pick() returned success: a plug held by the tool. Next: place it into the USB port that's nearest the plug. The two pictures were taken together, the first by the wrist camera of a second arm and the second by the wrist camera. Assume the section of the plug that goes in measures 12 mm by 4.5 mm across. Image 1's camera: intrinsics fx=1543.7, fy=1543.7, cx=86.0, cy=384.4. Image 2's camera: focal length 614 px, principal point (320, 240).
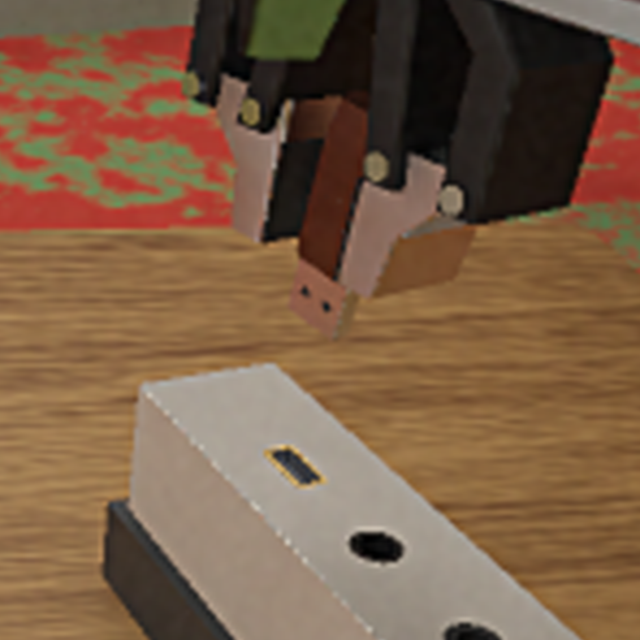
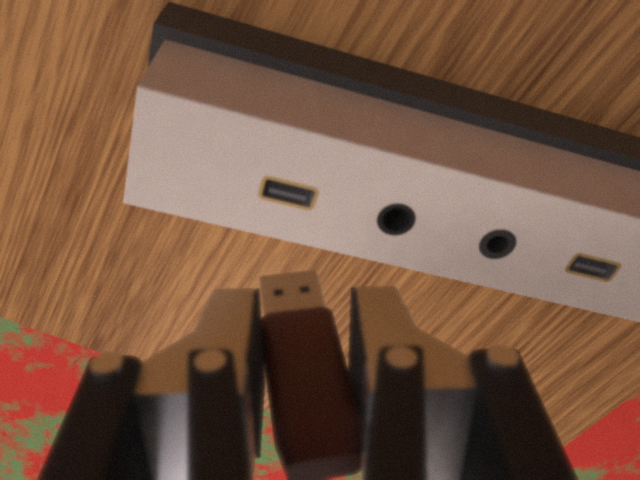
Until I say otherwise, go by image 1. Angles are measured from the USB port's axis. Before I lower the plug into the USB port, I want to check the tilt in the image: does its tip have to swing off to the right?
Yes
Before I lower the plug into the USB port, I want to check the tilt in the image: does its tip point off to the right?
No
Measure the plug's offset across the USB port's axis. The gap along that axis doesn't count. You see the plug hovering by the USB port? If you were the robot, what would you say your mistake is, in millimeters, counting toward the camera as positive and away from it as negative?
+2 mm
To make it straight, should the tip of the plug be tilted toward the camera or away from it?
The tip should be tilted 8° toward the camera.
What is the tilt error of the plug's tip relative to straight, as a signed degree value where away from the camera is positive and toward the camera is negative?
+8°
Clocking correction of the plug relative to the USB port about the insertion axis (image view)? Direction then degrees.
CW 16 deg
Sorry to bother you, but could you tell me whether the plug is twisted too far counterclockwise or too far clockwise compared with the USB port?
Counterclockwise
